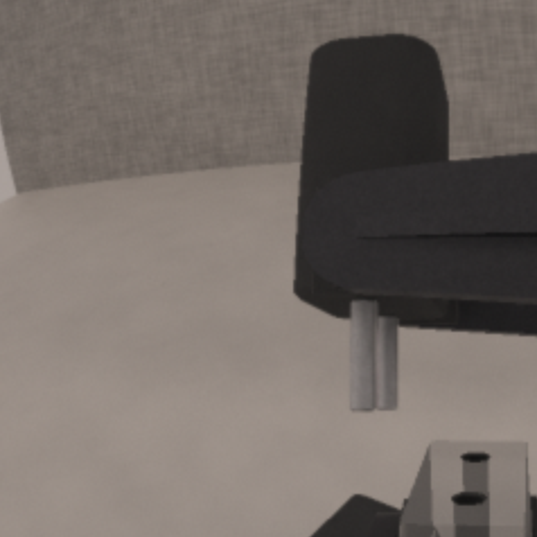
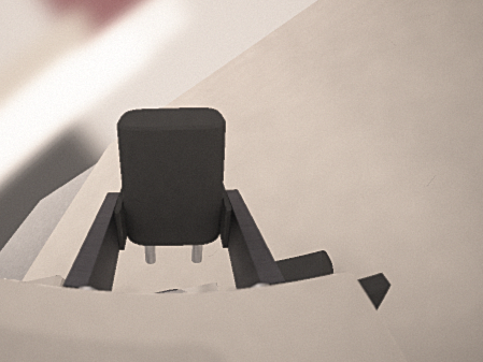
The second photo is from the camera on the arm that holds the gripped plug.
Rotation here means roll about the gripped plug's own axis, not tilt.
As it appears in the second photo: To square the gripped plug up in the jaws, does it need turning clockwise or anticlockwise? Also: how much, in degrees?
0 deg
